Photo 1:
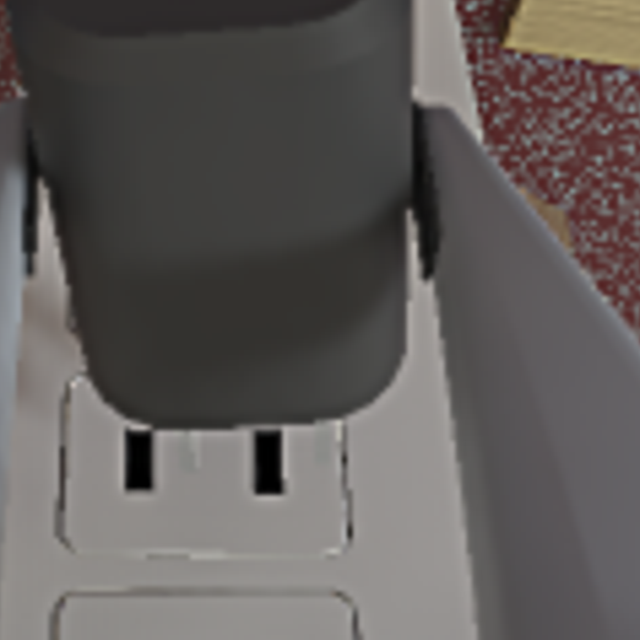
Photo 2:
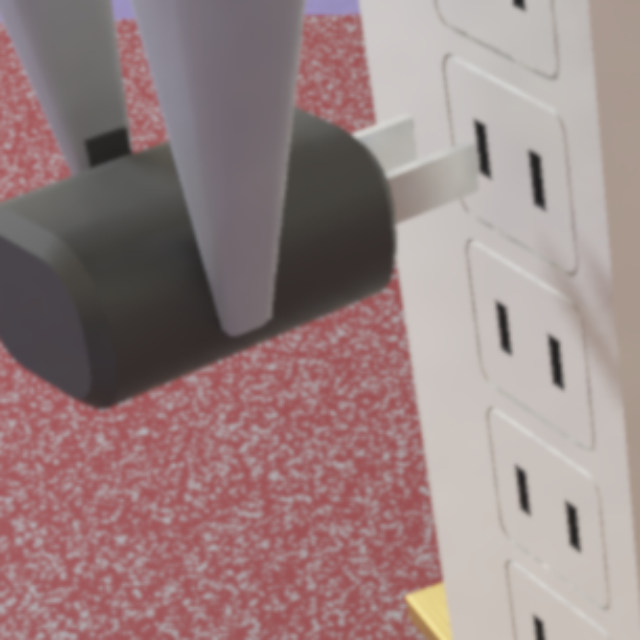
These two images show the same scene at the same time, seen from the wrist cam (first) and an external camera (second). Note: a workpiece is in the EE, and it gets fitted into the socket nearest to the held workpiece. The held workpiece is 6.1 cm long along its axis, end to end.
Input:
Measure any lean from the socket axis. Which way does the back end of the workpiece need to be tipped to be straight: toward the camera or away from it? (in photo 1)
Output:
The back end needs to be tipped away from the camera.

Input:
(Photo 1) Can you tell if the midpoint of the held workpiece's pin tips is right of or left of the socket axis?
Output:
Right

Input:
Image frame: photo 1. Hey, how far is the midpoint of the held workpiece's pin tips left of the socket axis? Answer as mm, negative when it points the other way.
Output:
-4.9

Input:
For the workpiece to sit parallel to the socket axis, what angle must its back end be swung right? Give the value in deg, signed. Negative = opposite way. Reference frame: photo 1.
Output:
6

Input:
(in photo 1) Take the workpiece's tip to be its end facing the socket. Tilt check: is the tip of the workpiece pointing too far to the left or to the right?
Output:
right

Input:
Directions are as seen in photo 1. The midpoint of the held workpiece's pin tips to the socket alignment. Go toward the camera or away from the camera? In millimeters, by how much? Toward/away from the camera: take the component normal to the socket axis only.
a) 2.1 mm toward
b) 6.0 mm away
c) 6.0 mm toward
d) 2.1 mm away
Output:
d

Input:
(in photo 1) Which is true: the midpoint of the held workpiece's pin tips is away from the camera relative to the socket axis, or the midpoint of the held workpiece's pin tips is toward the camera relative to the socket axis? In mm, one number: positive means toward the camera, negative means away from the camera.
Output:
2.1
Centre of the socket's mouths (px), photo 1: (203, 461)
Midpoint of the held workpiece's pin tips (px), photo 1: (255, 443)
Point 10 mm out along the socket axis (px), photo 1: (208, 401)
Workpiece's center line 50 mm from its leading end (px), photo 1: (218, 65)
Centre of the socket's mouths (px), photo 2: (509, 164)
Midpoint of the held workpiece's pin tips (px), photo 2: (444, 150)
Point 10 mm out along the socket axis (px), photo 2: (444, 189)
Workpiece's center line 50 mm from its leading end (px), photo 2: (114, 281)
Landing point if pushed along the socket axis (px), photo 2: (487, 134)
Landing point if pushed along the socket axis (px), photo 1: (251, 482)
